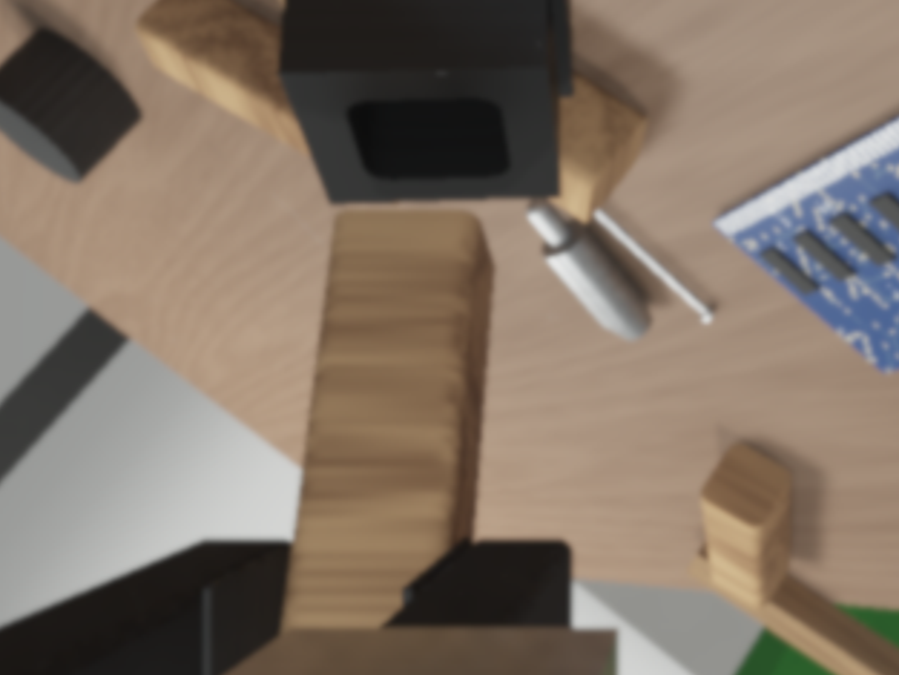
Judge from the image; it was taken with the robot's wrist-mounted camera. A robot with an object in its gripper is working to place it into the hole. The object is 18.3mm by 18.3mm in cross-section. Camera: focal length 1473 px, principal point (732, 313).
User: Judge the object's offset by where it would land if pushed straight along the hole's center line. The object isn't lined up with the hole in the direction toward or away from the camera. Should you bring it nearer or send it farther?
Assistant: Nearer
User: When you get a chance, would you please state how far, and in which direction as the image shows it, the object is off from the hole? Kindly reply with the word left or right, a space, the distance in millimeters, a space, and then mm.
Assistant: left 1.4 mm
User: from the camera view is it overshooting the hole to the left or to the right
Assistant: to the left
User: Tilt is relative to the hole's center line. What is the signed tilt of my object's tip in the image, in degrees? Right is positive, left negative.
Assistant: 3.7°
